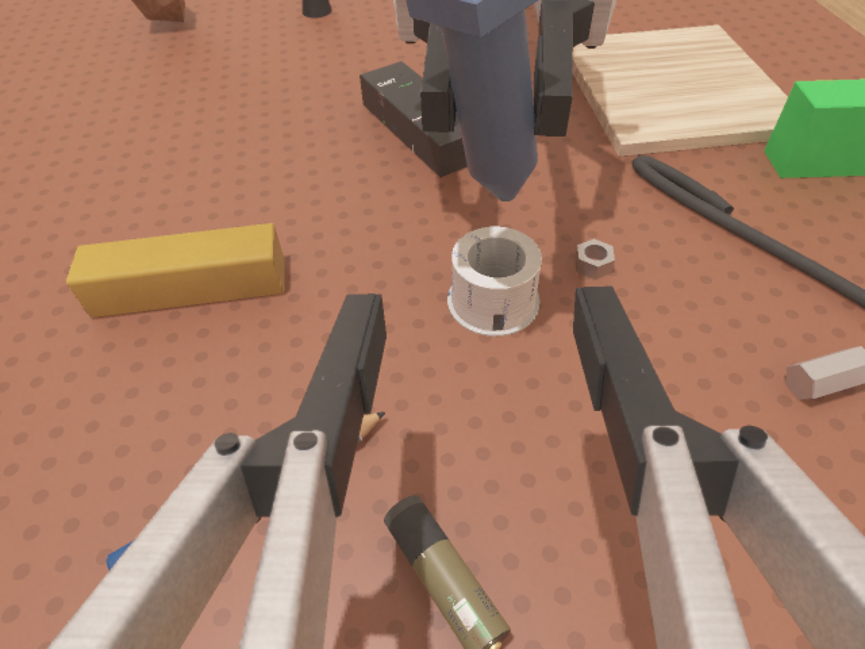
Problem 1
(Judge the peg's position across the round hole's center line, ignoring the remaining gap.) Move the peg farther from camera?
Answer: Yes
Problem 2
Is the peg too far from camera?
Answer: No
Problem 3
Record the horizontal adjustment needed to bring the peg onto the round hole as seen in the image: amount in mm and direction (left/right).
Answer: 2.2 mm left
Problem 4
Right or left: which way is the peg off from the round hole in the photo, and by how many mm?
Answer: Right, 2.2 mm
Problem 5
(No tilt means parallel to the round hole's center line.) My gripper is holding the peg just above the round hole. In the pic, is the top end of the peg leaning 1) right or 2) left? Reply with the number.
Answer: 2
